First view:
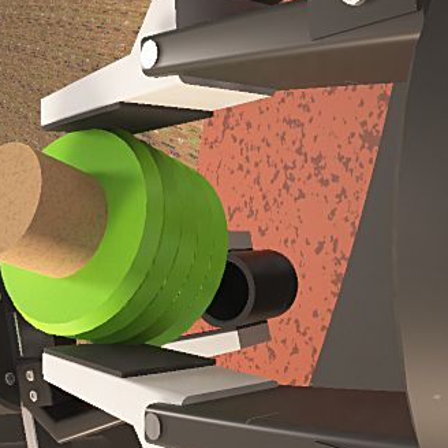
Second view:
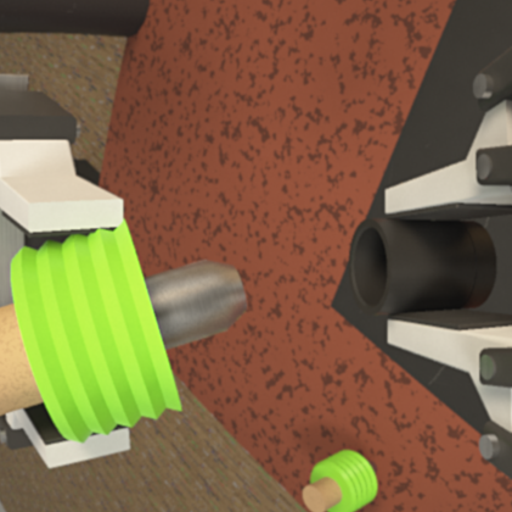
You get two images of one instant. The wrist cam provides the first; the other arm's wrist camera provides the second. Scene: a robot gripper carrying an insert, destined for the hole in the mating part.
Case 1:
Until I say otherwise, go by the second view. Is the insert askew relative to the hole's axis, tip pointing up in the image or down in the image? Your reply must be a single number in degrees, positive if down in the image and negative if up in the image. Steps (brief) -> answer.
Tip at [238, 288]
50 mm back along its center line: [41, 348]
If it were straight, that would be at [31, 293]
The difference has a component of 56.4 px down in the image
At about 4.41 px/mm, that's 56.4 / 4.41 = 12.8 mm
Its back end leans asin(12.8 / 50) = 15° that way, so its tip points up in the image
Answer: -15
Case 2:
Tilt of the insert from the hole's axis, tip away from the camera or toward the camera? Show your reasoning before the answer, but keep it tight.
If it were straight, the insert would be seen about 76° from end-on
It's seen about 79° from end-on
Its back end leans 79 - 76 = 3° away from the camera, so its tip points toward the camera
Answer: Toward
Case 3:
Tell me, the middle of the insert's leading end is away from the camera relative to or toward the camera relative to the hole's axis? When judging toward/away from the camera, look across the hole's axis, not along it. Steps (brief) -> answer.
The second view: tip at [238, 288], hole at [368, 266]
The first view: tip at [196, 273], hole at [221, 290]
Let g be the gap along the axis, d the offset away from the second view's camera, and s the offset downward in the second view
s ≈ 4.3 mm
In the second view it looks 31.6 mm out along the axis: 0.9 g + 0.44 d - 0.01 s = 31.6
In the first view it looks 6.0 mm out along the axis: 0.53 g - 0.84 d + 0.08 s = 6.0
Solving: g = 29.4 mm, d = 11.8 mm
Answer: Away
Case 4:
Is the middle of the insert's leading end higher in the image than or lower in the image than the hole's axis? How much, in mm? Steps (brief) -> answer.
Tip at [238, 288], hole at [368, 266]
Gap along the axis ≈ 29.4 mm
Pushed straight in, it lands at [348, 284]
Its miss has a component of 17.1 px down in the image
Scale that way ≈ 3.99 px/mm
Offset = 17.1 / 3.99 = 4.3 mm
Answer: 4.3 mm lower
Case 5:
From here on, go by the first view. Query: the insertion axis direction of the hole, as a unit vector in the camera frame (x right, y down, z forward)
[0.72, 0.02, 0.70]
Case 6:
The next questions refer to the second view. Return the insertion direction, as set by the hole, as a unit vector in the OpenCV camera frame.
[0.88, -0.01, 0.48]
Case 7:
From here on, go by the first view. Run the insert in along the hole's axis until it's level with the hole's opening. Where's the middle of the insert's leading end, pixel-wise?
[250, 268]
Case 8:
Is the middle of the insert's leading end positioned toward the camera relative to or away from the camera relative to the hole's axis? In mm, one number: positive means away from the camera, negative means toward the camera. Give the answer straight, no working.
-11.2
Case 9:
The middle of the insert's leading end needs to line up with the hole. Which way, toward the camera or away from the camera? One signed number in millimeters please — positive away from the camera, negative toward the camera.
11.2
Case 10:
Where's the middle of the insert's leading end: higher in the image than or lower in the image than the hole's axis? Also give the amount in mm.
5.7 mm higher
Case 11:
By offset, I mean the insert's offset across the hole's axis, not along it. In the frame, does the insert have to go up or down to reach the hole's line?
It has to go down in the frame.
